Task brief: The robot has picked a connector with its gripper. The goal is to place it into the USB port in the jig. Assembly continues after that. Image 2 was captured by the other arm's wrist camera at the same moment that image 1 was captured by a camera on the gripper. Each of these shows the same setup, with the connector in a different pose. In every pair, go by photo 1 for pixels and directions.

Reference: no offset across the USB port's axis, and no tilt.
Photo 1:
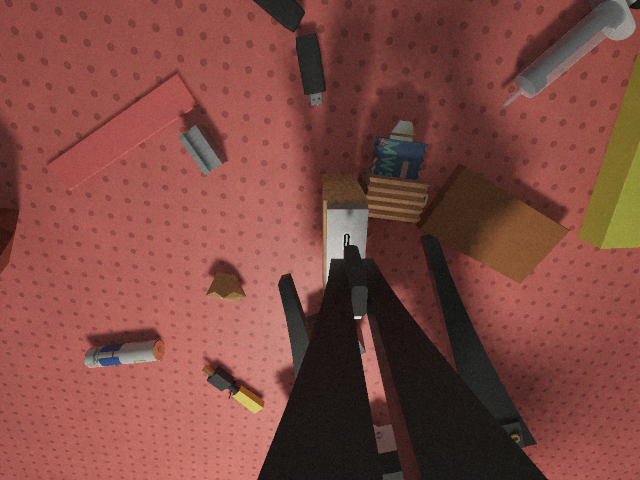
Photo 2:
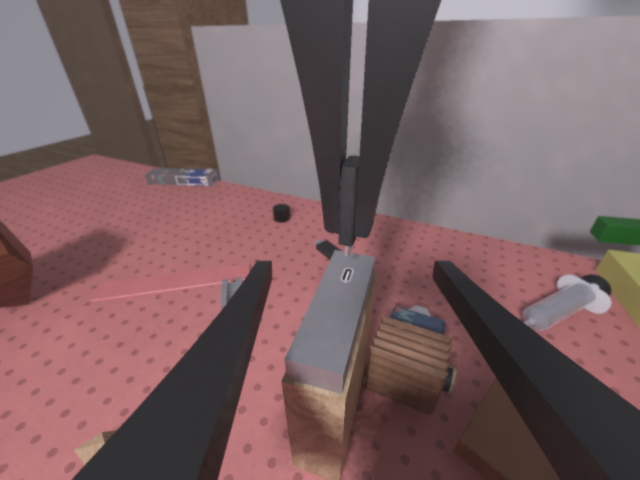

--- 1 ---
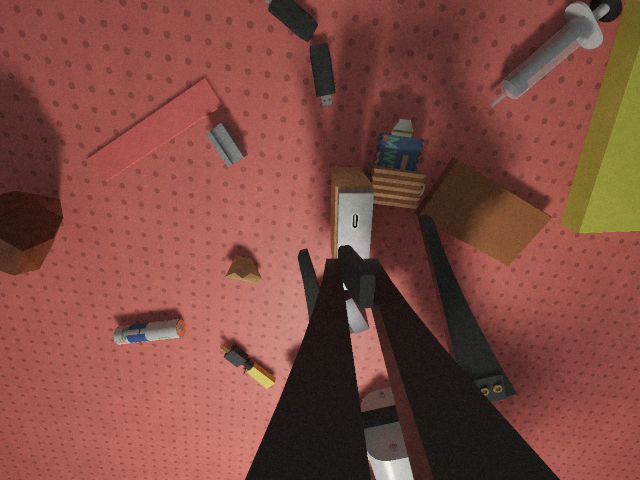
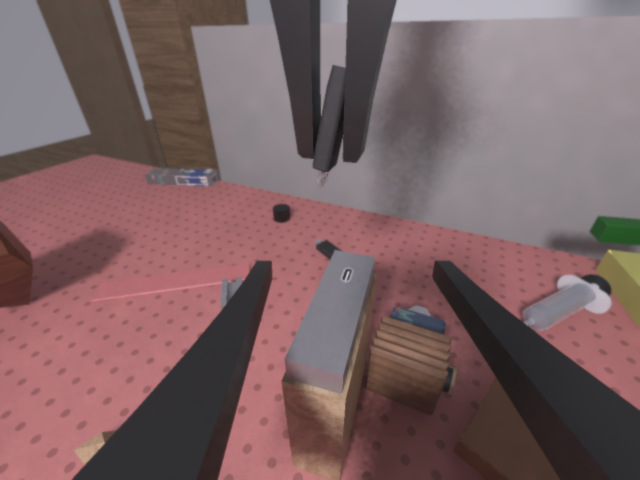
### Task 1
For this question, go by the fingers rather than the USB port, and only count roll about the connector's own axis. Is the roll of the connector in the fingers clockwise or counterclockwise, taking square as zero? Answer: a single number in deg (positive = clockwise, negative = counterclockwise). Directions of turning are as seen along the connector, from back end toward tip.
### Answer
-1

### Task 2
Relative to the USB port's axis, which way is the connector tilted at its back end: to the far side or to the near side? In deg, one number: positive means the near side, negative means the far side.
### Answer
4
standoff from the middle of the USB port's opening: 42.9 mm
